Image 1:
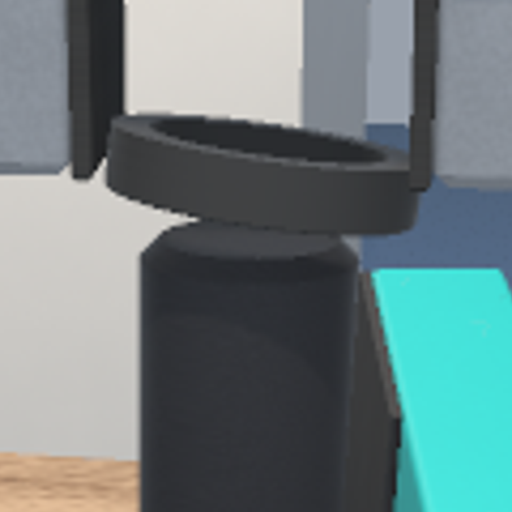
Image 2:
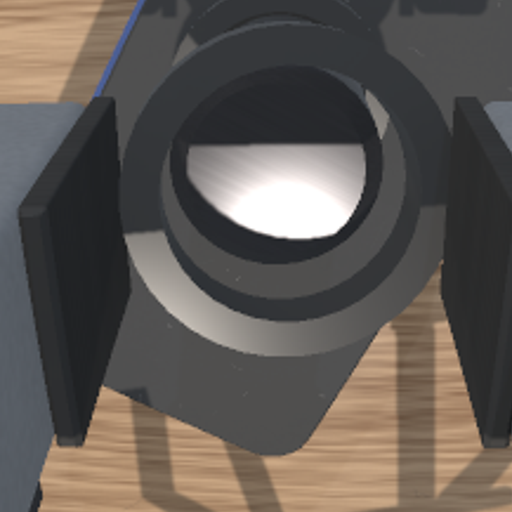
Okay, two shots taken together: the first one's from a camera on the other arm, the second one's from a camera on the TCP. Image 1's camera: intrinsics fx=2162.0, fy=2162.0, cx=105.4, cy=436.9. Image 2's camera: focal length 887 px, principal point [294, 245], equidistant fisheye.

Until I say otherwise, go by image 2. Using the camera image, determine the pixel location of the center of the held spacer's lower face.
[285, 182]
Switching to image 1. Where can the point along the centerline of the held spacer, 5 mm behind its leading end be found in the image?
[266, 154]
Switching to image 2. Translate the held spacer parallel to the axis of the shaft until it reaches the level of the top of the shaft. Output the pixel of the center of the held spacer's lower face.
[285, 172]
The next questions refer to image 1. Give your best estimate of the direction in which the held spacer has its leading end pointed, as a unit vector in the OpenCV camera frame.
[-0.13, 0.96, 0.26]
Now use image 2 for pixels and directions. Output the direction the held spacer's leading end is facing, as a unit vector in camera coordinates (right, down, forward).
[-0.12, -0.29, 0.95]
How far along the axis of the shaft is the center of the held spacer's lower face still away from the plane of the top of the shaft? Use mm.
3.5 mm
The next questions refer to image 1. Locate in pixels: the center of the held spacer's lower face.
[259, 204]
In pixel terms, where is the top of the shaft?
[249, 237]
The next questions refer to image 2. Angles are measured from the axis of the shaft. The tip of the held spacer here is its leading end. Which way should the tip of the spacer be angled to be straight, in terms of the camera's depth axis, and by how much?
Toward the camera, 5°
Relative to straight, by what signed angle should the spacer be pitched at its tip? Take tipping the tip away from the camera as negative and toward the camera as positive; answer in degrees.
+5°
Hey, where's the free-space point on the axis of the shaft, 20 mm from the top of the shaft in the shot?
[272, 244]
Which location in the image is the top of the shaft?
[276, 171]
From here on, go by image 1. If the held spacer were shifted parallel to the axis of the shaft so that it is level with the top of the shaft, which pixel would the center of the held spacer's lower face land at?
[258, 238]
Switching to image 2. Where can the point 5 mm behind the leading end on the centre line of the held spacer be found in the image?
[291, 194]
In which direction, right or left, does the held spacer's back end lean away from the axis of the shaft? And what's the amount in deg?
6 degrees right
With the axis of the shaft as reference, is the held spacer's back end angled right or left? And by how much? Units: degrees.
6 degrees right
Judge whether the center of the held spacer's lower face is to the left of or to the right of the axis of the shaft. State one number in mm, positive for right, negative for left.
0.9
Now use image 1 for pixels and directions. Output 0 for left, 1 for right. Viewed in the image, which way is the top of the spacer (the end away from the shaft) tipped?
1
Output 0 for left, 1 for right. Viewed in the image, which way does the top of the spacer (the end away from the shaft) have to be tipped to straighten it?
0
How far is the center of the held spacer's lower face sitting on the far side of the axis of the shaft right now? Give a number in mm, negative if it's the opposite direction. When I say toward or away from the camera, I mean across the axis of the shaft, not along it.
-0.2
